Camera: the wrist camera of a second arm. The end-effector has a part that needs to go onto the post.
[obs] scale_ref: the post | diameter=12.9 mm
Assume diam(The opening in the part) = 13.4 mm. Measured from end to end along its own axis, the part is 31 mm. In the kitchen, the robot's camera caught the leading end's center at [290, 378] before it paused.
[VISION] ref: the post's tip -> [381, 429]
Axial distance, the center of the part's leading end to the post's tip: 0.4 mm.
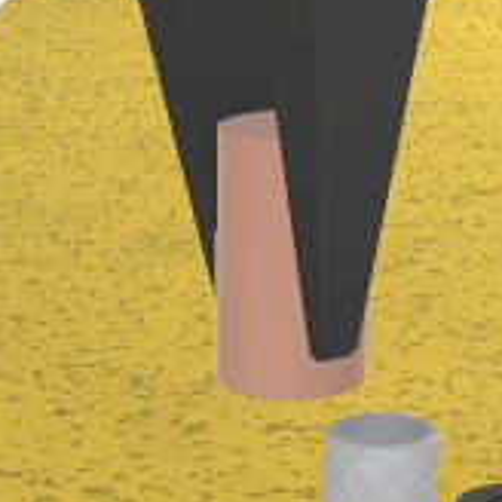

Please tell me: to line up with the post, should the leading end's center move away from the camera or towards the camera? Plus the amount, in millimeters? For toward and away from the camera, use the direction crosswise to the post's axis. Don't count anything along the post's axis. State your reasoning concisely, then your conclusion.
Leading end at [290, 378], post at [381, 429]
Gap along the axis ≈ 0.4 mm
Pushed straight on, it lands at [290, 381]
Its miss has a component of 47.8 px away from the camera
Scale that way ≈ 2.62 px/mm
Offset = 47.8 / 2.62 = 18.2 mm
=> 18.2 mm towards
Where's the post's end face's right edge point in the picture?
[439, 430]
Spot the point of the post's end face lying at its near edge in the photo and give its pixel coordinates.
[382, 448]
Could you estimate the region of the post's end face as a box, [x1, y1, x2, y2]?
[324, 412, 439, 448]
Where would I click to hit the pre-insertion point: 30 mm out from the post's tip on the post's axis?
[390, 170]
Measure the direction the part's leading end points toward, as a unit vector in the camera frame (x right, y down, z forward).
[0.06, 0.92, 0.38]
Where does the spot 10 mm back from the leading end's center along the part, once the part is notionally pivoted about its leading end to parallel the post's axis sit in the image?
[291, 299]
